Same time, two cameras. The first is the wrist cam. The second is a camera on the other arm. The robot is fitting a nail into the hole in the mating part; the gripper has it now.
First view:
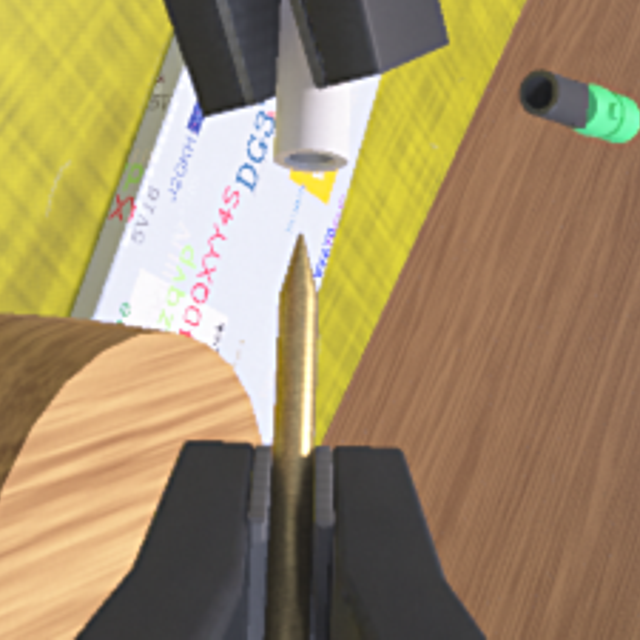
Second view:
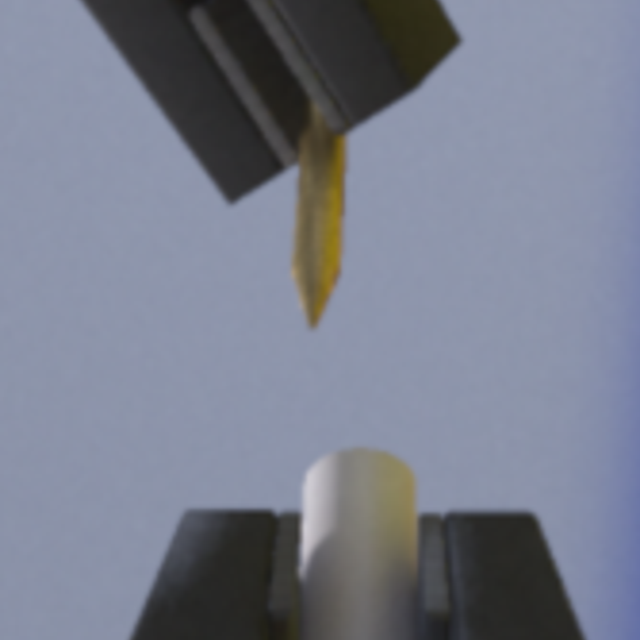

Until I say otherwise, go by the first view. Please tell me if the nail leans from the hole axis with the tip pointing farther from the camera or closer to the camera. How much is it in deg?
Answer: 1.6 degrees closer

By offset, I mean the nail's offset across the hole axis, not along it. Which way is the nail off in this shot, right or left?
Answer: It's off to the left.

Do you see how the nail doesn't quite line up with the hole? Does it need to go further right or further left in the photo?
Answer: It needs to go further right.

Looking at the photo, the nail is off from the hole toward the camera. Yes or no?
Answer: Yes
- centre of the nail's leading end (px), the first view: (300,233)
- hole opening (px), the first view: (310,161)
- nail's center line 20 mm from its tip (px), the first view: (294,427)
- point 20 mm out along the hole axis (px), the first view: (303,334)
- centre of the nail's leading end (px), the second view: (312,327)
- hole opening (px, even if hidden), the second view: (360,485)
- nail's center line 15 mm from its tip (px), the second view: (320,203)
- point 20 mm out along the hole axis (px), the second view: (363,299)
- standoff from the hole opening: 11 mm
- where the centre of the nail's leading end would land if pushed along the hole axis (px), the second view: (308,431)
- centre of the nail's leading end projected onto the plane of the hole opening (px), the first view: (304,140)
